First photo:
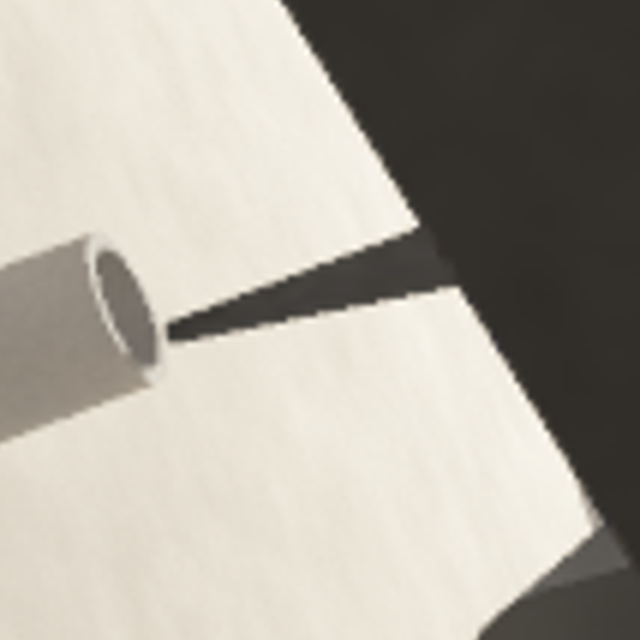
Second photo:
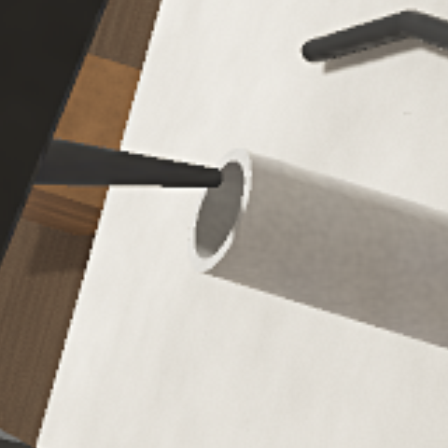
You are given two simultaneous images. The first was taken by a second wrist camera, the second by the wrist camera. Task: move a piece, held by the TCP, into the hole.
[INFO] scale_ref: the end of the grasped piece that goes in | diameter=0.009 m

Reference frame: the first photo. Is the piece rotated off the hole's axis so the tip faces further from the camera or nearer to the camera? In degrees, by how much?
16° further

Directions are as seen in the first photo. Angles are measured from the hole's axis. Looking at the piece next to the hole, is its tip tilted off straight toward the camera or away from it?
Its tip is tilted off away from the camera.

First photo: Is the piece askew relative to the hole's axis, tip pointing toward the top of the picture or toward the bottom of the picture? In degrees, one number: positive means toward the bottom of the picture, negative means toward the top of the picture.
-4

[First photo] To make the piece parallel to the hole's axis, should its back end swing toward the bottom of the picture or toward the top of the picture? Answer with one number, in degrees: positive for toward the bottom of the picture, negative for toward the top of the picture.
-4

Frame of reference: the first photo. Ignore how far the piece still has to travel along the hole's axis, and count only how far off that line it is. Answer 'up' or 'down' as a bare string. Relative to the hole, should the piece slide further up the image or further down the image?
up

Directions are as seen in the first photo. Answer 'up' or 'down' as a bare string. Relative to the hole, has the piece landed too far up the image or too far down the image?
down

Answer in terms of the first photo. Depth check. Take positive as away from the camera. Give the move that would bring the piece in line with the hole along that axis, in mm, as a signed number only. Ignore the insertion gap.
-1.3
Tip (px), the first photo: x=171, y=333
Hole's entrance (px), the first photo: x=128, y=307
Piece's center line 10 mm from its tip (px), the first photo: x=293, y=297
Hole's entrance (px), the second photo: x=218, y=209
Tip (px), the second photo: x=216, y=178
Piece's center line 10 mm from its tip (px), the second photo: x=117, y=168
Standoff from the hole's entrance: 1.7 mm
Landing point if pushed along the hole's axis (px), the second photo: x=234, y=183
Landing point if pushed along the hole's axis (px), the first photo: x=148, y=341
